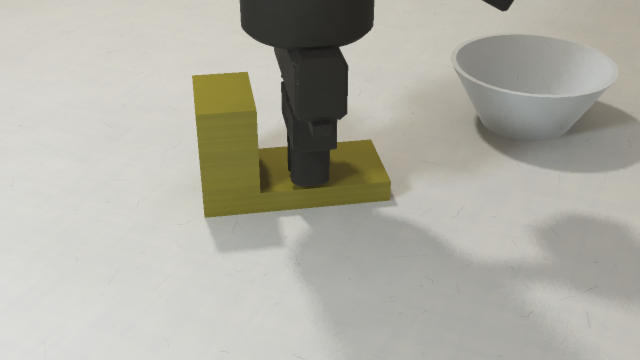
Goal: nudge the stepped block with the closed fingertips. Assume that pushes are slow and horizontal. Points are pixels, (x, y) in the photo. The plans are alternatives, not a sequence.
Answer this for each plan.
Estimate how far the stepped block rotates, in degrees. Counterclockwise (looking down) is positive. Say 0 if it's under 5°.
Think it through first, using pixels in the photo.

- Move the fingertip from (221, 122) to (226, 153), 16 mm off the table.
Center of mass: (257, 153)
Looking along the push, its line passes 17 mm right of the center of mass.
Pushing on the right turns it counterclockwise.
Answer: 16

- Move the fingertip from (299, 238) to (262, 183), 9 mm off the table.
Center of mass: (257, 153)
The line of the push goes through the center of mass.
That leaves almost no lever to turn it.
Answer: 0

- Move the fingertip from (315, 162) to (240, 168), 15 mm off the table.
Center of mass: (257, 153)
Looking along the push, its line passes 1 mm left of the center of mass.
That leaves almost no lever to turn it.
Answer: 0

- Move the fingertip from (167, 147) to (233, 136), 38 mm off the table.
Center of mass: (257, 153)
Looking along the push, its line passes 1 mm right of the center of mass.
That leaves almost no lever to turn it.
Answer: 0

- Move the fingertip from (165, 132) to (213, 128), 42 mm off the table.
Center of mass: (257, 153)
The line of the push goes through the center of mass.
That leaves almost no lever to turn it.
Answer: 0
